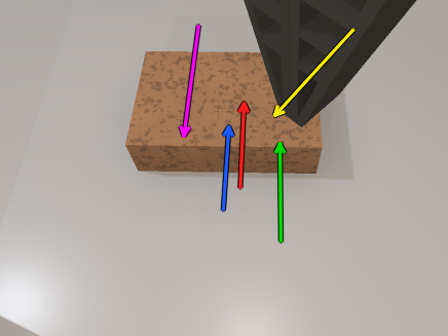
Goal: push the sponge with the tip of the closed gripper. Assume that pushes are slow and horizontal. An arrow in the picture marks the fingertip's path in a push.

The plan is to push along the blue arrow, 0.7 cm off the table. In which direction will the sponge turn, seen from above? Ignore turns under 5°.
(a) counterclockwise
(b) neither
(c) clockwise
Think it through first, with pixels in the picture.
The push goes from [223, 209] to [228, 126].
In the picture, it goes mostly up.
The center of mass is at [228, 110]. Projected to the push's height, it's at [229, 117].
The push's line passes through the center of mass.
Pushing up, through the center of mass, slides it with almost no turn.
Answer: b
